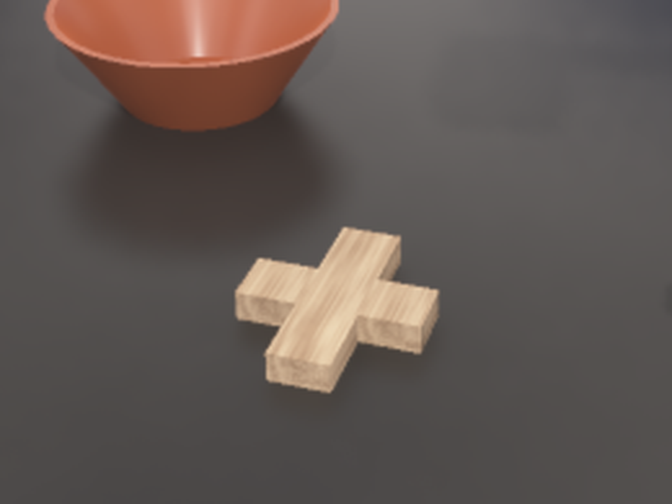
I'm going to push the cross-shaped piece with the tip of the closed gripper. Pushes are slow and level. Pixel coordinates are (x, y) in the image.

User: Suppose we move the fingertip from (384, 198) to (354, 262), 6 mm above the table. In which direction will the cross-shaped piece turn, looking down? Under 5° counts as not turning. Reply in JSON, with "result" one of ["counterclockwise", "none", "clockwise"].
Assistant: {"result": "none"}
